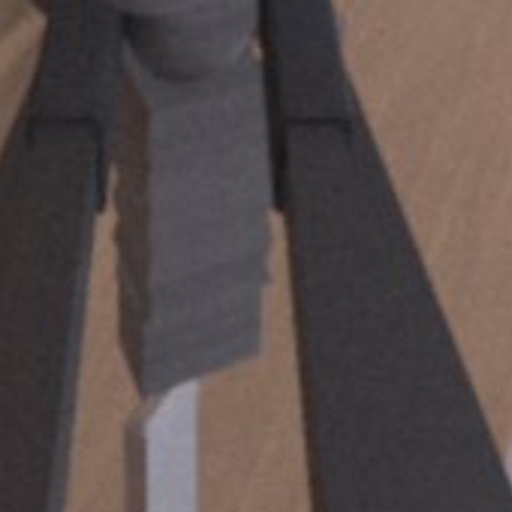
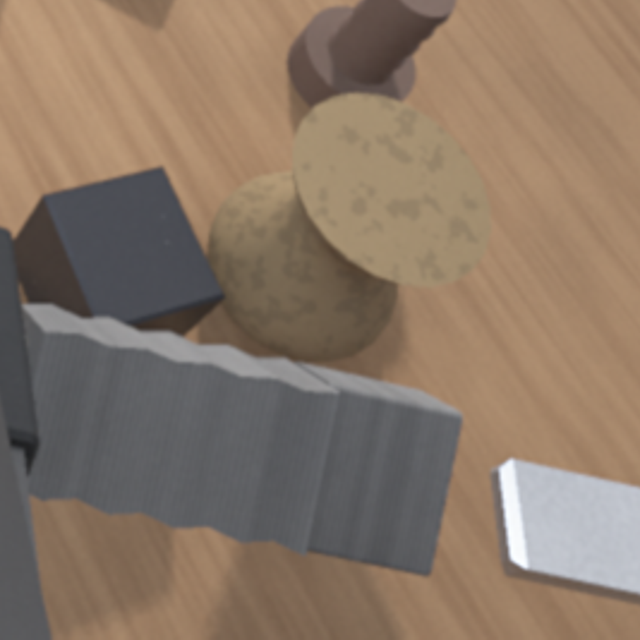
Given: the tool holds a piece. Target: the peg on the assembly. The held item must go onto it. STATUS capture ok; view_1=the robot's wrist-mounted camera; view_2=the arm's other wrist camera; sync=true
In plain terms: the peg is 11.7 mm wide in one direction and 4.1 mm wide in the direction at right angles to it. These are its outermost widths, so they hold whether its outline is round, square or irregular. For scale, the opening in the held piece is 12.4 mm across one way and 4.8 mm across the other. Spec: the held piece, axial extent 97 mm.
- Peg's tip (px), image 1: [160, 393]
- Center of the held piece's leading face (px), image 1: [189, 346]
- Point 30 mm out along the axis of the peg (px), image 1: [159, 224]
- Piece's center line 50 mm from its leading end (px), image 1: [191, 34]
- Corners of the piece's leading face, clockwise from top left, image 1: [116, 339], [233, 295], [263, 354], [140, 403]
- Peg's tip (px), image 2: [500, 514]
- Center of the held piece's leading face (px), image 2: [425, 480]
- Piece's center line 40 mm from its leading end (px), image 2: [72, 402]
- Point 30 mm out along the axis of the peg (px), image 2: [248, 459]
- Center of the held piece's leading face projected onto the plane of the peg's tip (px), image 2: [524, 502]
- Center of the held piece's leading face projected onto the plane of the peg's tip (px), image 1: [189, 410]
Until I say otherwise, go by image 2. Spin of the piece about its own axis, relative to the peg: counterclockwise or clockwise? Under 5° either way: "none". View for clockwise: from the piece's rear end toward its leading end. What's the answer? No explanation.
Clockwise
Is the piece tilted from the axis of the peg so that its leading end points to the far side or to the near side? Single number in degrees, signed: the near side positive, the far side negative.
0
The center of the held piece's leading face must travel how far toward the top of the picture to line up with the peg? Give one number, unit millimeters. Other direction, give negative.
-1.8
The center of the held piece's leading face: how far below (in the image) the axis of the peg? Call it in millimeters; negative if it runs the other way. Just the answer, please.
-1.8
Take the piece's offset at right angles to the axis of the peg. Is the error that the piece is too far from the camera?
No
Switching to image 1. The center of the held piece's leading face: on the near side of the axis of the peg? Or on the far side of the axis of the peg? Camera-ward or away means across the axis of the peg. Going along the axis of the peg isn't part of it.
Near side
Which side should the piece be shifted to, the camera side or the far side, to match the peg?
The far side, 2.5 mm.
